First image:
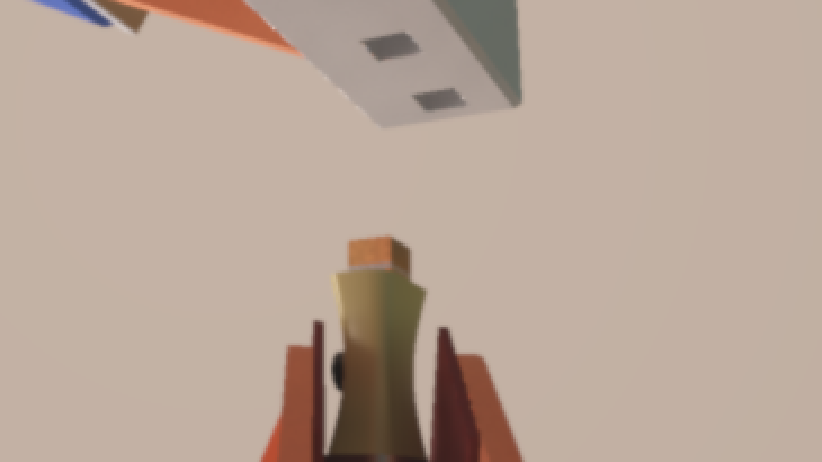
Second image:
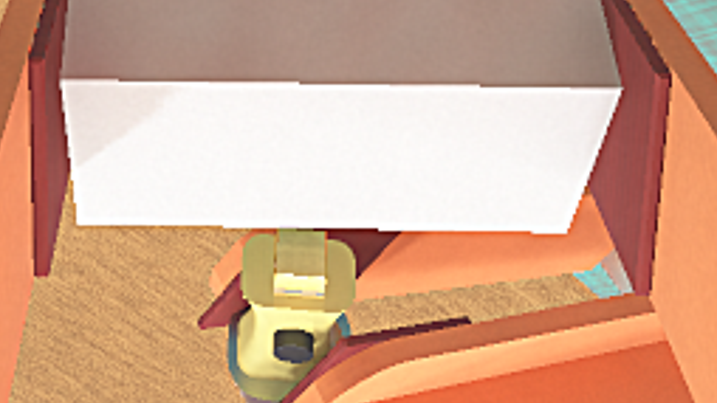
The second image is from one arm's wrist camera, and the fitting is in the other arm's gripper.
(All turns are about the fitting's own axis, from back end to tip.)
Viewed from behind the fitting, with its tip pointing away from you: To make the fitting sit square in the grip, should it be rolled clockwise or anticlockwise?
clockwise

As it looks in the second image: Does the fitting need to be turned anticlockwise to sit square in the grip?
yes

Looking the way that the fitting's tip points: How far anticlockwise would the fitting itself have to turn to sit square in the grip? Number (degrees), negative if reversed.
-30.6
